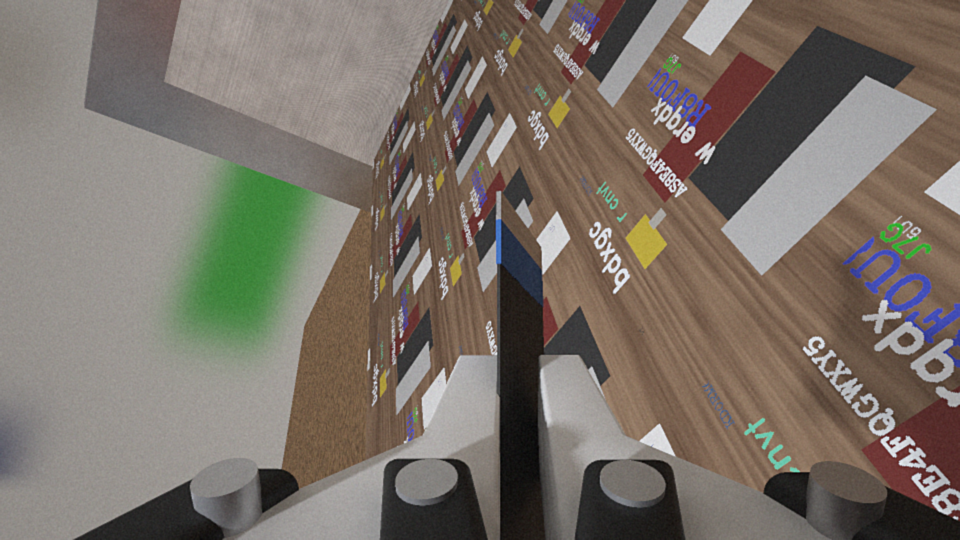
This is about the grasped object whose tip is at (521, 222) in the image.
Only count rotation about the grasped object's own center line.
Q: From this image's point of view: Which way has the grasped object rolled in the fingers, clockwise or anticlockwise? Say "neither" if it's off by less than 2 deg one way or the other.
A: Anticlockwise
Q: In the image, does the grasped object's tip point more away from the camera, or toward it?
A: Away
